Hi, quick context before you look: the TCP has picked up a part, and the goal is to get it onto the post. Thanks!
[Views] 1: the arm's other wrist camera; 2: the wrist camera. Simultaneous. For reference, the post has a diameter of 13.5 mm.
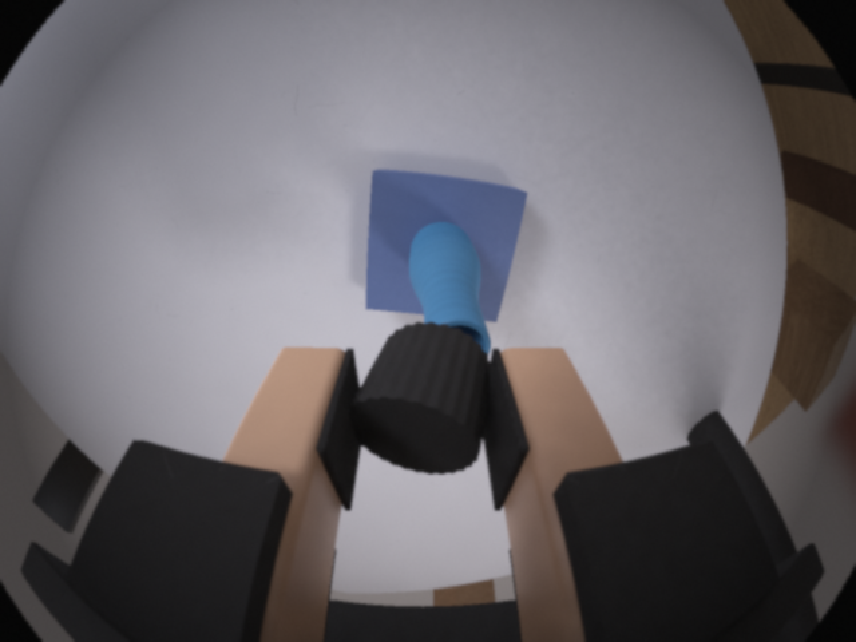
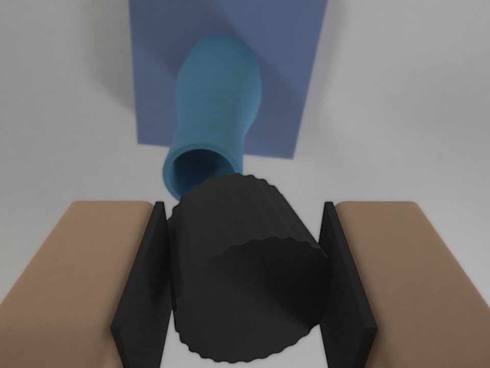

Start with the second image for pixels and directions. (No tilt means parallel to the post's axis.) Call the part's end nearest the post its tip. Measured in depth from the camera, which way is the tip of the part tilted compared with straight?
Away from the camera

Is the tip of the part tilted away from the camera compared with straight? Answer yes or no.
yes

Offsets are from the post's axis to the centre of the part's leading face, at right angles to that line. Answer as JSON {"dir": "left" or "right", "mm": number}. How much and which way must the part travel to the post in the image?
{"dir": "left", "mm": 5.2}

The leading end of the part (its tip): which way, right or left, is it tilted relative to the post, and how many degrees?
Left, 13.9°

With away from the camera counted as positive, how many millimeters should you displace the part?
-2.4 mm

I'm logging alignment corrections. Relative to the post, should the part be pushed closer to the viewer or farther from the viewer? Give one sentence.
It should be pushed closer to the viewer.
